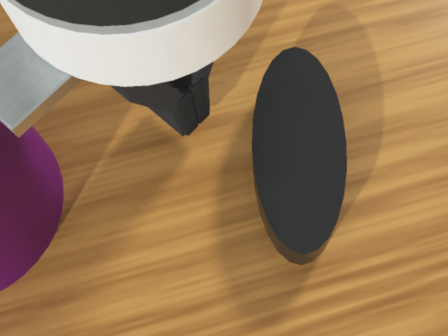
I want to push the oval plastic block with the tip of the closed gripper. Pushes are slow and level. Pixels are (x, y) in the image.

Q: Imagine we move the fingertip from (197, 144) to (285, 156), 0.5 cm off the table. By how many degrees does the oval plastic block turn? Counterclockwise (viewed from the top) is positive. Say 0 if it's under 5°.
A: 0
